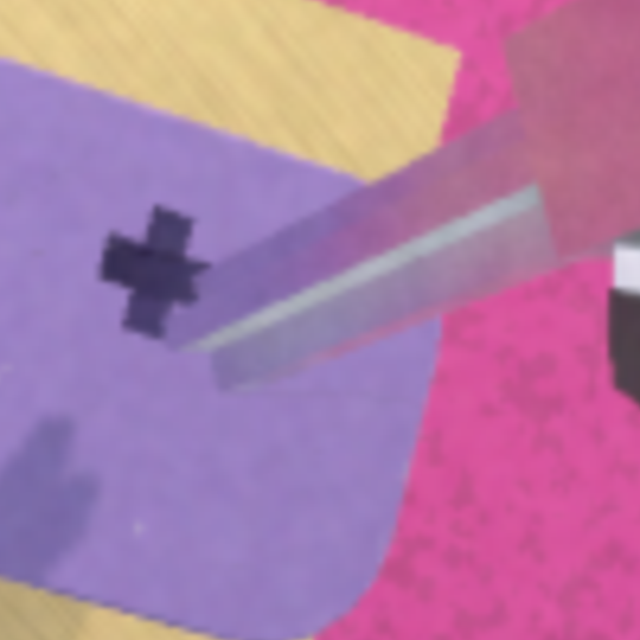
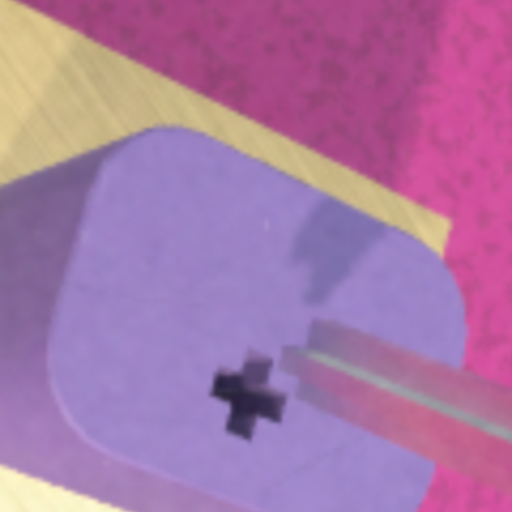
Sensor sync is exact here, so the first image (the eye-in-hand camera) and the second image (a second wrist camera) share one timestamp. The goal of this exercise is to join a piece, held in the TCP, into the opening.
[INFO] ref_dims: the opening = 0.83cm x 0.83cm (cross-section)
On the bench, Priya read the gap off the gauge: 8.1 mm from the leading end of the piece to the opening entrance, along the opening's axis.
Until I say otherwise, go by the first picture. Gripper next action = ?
Swing the piece's rear end 18 degrees toward the bottom of the picture and 8 degrees away from the viewer, pivoting on its tip. Turn it 18 degrees clockwise, as seen from its rear end. Shift the piece 3 mm toward the top of the picture. Then push it straight in.
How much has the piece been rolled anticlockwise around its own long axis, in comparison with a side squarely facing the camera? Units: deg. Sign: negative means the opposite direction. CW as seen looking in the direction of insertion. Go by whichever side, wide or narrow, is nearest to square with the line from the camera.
-19
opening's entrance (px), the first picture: (158, 272)
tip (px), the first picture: (218, 334)
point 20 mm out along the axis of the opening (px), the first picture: (347, 305)
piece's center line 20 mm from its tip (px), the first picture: (392, 254)
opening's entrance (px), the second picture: (249, 394)
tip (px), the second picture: (309, 357)
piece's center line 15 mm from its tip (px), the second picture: (427, 406)
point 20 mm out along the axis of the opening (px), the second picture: (392, 384)
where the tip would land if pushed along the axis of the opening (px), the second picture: (256, 362)
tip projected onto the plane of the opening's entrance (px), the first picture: (149, 319)
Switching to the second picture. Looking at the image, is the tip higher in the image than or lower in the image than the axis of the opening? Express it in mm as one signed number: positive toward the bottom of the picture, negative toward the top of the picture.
-3
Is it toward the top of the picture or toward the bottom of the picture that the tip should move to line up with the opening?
down
